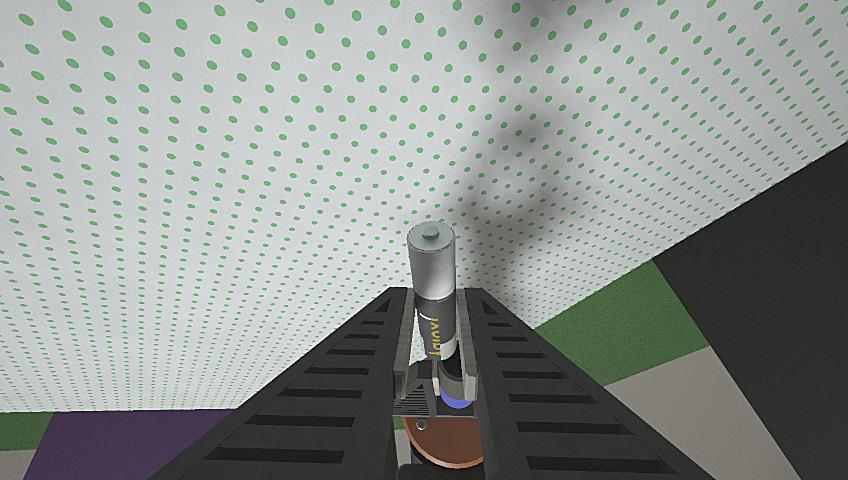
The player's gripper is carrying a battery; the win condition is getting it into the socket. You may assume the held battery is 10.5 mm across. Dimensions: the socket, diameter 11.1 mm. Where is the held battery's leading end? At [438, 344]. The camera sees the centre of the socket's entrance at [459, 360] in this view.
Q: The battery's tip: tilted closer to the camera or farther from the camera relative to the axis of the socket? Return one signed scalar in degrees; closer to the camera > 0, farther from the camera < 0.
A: +5
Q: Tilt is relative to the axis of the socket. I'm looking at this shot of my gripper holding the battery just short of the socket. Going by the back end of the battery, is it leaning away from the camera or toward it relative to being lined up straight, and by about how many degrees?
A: Away from the camera, 5°
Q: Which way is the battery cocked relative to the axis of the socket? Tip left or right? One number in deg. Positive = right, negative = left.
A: +1
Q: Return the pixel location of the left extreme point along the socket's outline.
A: [442, 359]
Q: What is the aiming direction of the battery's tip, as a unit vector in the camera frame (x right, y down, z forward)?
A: [0.07, 0.74, 0.67]
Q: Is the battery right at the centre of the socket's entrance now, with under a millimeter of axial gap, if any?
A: no
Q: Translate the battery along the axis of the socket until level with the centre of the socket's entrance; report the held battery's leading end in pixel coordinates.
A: [439, 360]
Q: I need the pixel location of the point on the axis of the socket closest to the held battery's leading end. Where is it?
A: [460, 344]
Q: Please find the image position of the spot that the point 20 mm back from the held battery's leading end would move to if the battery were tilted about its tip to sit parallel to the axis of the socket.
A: [437, 310]
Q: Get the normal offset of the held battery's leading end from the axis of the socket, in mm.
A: 6.5
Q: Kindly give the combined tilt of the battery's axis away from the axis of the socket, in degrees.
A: 6
